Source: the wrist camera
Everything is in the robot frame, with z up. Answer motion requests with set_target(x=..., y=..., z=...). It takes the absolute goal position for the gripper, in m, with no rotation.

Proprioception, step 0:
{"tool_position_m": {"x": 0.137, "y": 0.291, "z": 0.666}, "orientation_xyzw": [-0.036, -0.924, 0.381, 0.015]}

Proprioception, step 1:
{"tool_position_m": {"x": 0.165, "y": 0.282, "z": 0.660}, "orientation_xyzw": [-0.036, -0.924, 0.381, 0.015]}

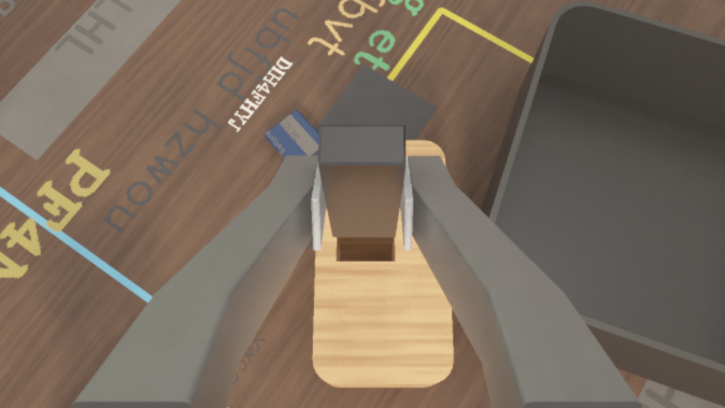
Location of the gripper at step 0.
{"x": 0.137, "y": 0.291, "z": 0.666}

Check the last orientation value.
[-0.036, -0.924, 0.381, 0.015]
